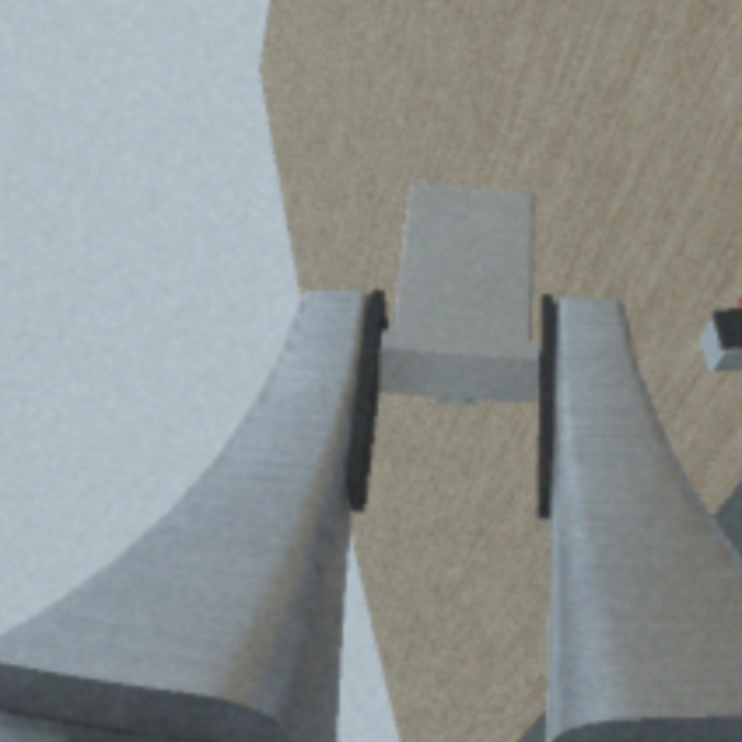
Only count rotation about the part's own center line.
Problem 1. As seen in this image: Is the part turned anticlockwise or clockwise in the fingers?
clockwise
